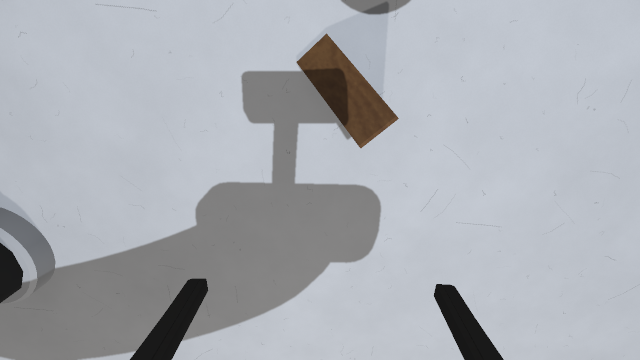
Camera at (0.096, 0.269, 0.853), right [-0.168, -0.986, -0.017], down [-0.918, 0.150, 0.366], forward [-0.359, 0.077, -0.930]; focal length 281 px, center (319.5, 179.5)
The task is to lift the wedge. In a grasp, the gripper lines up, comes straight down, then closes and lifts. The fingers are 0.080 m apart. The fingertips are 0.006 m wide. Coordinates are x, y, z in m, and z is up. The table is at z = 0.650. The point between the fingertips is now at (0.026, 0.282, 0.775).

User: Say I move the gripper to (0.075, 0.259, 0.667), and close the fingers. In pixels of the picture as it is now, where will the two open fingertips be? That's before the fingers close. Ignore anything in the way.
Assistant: (282, 100) and (407, 102)

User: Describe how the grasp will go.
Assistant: It's held firmly, and lifts cleanly.

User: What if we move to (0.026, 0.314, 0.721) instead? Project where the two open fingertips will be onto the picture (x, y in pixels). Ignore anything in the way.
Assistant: (188, 220) and (336, 224)

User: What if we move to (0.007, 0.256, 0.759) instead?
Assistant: (294, 283) and (483, 288)

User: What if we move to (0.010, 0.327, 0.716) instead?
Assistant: (181, 242) and (318, 246)

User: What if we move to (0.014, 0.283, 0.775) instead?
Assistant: (214, 309) and (431, 315)

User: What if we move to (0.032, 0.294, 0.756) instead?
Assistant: (193, 244) and (387, 249)

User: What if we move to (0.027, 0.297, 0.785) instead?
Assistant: (149, 310) and (397, 316)

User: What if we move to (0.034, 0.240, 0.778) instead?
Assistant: (319, 255) and (569, 261)
